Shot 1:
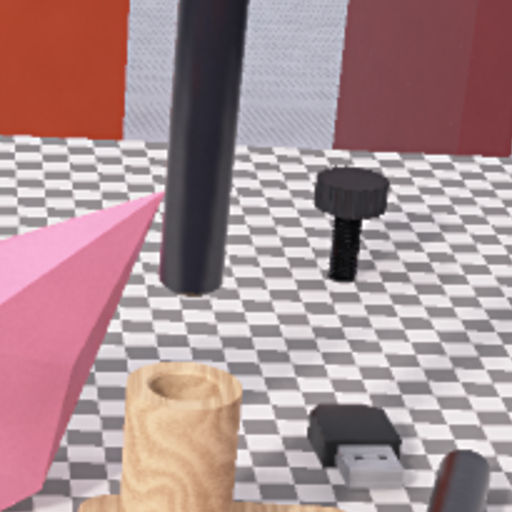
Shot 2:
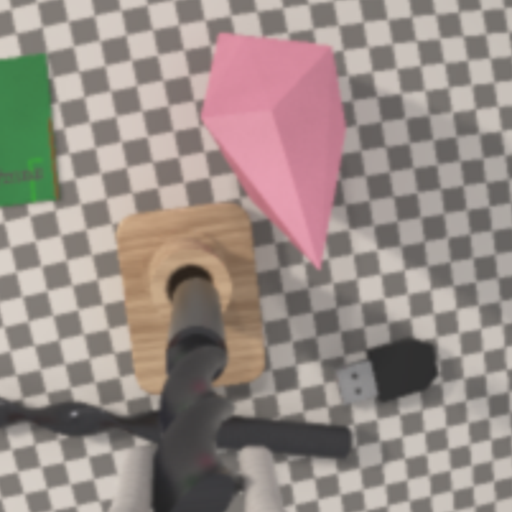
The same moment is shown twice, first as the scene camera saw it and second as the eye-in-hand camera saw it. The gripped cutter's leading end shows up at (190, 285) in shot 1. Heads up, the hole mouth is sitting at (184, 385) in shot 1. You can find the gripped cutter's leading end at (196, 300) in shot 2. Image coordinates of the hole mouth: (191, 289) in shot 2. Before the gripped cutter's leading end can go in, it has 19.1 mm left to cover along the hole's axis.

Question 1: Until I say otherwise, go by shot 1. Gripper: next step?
Tilt the gripped cutter's back end 4° farther from the camera, pivoting on its leading end. Then guide it straight in.
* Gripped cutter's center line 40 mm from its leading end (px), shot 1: (208, 62)
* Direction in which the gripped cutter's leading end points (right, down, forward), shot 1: [-0.09, 0.79, 0.61]
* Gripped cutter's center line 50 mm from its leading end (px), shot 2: (196, 351)
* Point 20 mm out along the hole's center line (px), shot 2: (196, 302)
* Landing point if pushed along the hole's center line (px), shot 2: (191, 288)
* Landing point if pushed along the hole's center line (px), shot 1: (183, 385)
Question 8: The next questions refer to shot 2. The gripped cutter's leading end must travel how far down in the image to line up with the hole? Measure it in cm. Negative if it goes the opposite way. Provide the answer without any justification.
0.0
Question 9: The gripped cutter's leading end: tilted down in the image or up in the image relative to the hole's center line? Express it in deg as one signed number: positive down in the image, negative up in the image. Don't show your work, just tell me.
-1
